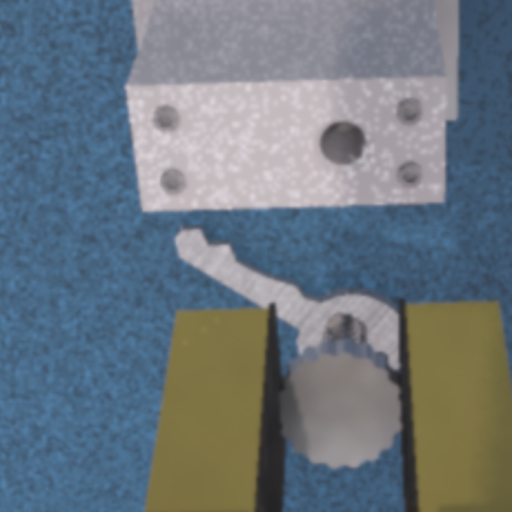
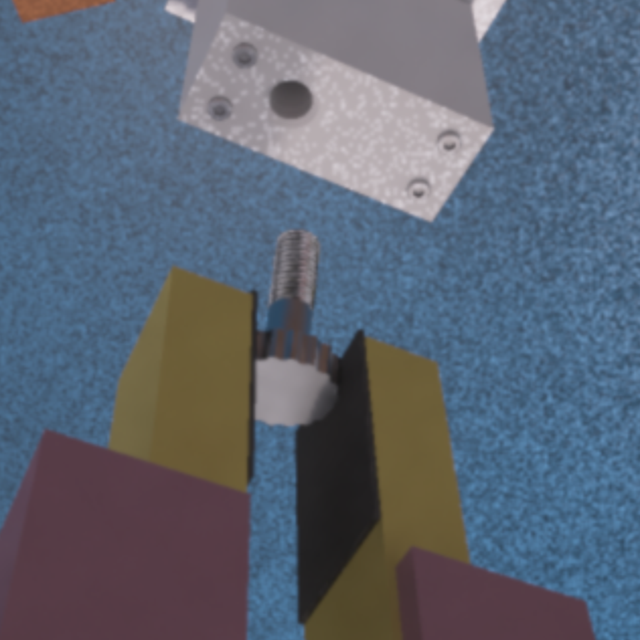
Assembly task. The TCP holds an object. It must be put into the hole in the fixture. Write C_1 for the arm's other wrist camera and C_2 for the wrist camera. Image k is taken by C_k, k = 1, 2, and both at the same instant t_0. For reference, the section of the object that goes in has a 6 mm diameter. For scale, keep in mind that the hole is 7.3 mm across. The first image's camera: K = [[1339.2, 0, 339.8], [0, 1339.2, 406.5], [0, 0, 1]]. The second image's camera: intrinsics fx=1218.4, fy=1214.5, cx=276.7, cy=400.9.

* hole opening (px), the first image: [343, 146]
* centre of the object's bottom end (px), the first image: [345, 331]
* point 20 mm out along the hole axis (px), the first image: [342, 204]
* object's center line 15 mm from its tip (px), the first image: [342, 376]
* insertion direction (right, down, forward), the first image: [0.00, -0.58, 0.82]
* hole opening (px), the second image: [290, 103]
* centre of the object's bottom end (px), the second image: [298, 242]
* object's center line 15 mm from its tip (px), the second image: [288, 329]
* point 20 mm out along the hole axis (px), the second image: [287, 171]
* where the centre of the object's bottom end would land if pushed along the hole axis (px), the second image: [304, 74]
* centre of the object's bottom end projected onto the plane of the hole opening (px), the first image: [345, 180]
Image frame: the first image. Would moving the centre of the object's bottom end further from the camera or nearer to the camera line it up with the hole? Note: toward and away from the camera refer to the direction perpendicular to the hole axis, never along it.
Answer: nearer
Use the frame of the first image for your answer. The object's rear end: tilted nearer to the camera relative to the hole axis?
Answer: yes
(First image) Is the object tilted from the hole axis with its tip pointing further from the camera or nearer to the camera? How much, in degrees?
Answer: further, 11°
